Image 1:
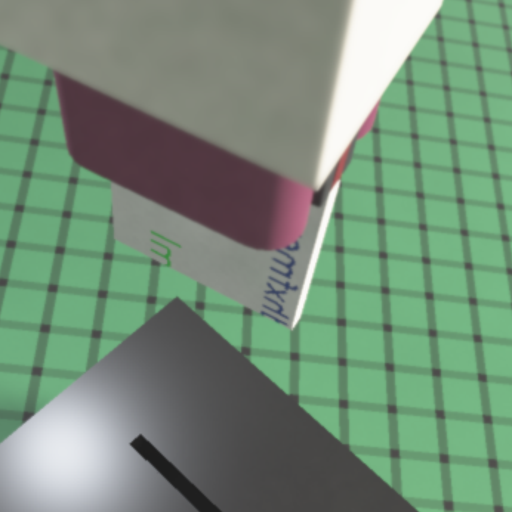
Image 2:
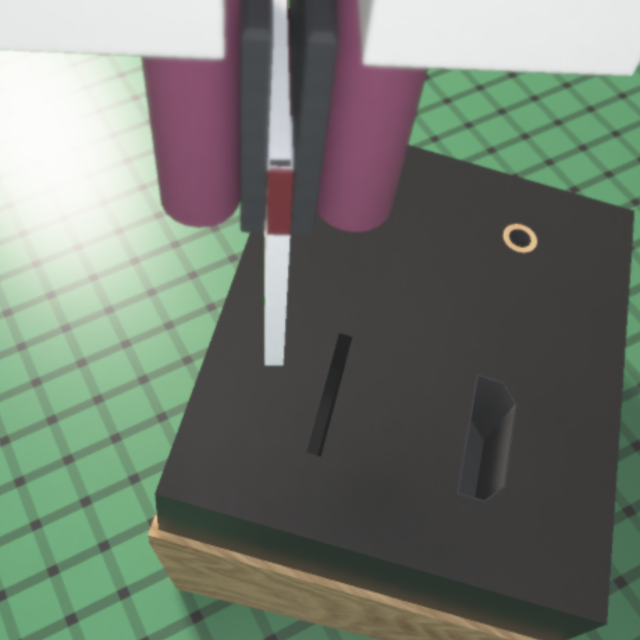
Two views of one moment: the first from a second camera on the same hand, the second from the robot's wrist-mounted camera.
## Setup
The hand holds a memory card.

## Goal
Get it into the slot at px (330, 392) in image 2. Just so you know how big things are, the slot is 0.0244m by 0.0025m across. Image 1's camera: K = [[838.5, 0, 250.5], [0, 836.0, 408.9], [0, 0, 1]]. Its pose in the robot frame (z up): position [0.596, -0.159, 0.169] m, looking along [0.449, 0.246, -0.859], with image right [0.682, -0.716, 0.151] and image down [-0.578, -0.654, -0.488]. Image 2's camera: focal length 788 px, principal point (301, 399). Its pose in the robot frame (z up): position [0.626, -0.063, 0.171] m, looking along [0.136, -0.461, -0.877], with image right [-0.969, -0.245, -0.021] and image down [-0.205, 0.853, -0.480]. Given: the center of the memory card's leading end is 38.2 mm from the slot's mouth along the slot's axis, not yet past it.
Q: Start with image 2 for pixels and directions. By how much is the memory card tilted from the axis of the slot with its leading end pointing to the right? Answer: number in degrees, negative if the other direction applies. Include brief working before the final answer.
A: Leading end at (273, 283)
30 mm back along its center line: (278, 87)
If it were straight, that would be at (306, 96)
The difference has a component of 29.6 px to the left
At about 10.92 px/mm, that's 29.6 / 10.92 = 2.7 mm
Its rear end leans asin(2.7 / 30) = 5° that way, so its leading end points to the right
=> 5

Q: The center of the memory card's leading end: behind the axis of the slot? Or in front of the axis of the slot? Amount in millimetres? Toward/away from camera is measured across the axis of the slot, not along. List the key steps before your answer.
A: Image 2: leading end at (273, 283), slot at (330, 392)
Image 1: leading end at (205, 278), slot at (189, 491)
Let g be the gap along the axis, d the offset away from image 2's camera, and s the offset to the right in image 2
s ≈ -12.2 mm
In image 2 it looks 10.3 mm out along the axis: 0.48 g + 0.87 d + 0.08 s = 10.3
In image 1 it looks 24.8 mm out along the axis: 0.3 g - 0.73 d - 0.61 s = 24.8
Solving: g = 38.2 mm, d = -8.1 mm
=> in front, 8.1 mm

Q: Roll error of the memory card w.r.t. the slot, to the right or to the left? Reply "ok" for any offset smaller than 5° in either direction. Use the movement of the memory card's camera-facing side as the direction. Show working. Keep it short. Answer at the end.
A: Across its leading end, its midline runs from (264, 283) to (281, 283)
Matched to the slot, that would run from (265, 281) to (281, 285)
So it's rolled about 16° to the right
=> right

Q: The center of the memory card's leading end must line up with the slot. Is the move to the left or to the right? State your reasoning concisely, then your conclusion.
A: Leading end at (273, 283), slot at (330, 392)
Gap along the axis ≈ 38.2 mm
Pushed straight in, it lands at (250, 413)
Its miss has a component of 71.7 px to the left
Scale that way ≈ 5.86 px/mm
Offset = 71.7 / 5.86 = 12.2 mm
=> right
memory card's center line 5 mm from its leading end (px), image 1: (208, 252)
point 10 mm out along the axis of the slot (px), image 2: (340, 364)
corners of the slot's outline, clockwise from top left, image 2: (339, 332), (352, 336), (321, 456), (306, 452)
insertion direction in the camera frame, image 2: [-0.13, 0.44, 0.89]
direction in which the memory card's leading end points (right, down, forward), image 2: [-0.05, 0.47, 0.88]
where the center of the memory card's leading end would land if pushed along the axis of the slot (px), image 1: (207, 405)

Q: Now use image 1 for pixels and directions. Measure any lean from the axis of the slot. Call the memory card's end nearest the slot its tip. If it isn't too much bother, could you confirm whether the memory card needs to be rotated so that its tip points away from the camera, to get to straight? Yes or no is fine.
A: Yes

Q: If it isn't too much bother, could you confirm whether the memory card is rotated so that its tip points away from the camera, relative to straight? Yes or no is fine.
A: No
